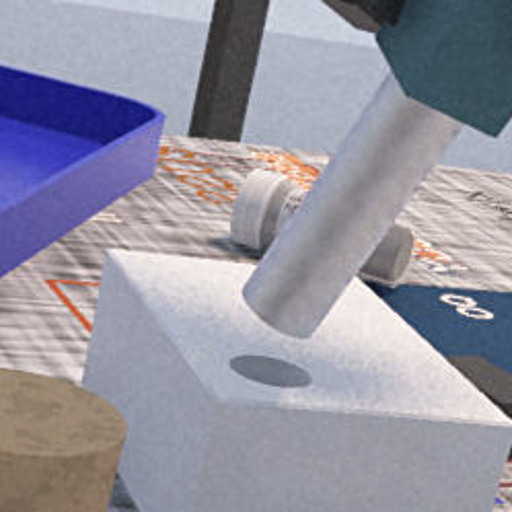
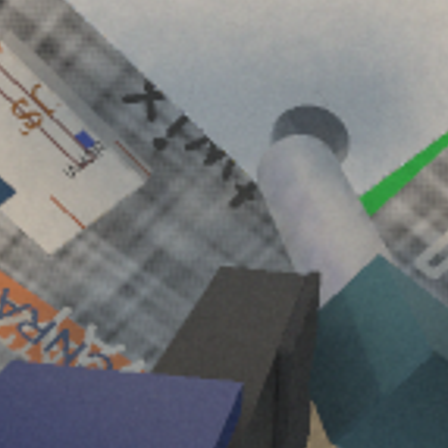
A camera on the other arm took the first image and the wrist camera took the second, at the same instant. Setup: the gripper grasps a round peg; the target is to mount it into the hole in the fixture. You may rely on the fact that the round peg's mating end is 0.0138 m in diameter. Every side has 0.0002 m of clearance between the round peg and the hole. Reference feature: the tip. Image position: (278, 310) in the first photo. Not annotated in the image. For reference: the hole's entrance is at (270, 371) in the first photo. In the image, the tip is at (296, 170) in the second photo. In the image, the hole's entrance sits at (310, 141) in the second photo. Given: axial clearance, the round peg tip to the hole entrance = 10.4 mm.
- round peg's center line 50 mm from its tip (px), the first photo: (457, 54)
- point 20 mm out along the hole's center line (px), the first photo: (297, 255)
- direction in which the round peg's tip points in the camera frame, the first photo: [-0.50, 0.70, 0.52]
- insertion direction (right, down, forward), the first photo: [-0.20, 0.90, 0.40]
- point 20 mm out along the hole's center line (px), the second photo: (294, 197)
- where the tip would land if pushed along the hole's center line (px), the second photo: (304, 142)
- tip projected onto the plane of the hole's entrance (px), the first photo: (264, 369)
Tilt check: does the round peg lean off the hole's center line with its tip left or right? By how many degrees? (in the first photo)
left, 20°
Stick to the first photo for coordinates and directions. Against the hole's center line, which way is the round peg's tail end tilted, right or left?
right
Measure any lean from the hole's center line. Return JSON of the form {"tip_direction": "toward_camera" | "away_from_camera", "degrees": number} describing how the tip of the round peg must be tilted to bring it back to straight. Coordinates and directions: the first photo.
{"tip_direction": "toward_camera", "degrees": 9}
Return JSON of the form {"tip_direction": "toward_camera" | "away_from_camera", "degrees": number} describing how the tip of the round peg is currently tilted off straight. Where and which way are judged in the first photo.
{"tip_direction": "away_from_camera", "degrees": 9}
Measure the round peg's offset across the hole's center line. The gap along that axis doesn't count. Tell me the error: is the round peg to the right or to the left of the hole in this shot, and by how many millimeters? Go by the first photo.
To the left, 1 millimeter
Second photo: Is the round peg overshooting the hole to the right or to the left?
left
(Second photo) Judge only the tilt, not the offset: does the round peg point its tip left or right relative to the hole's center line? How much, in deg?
left, 21°
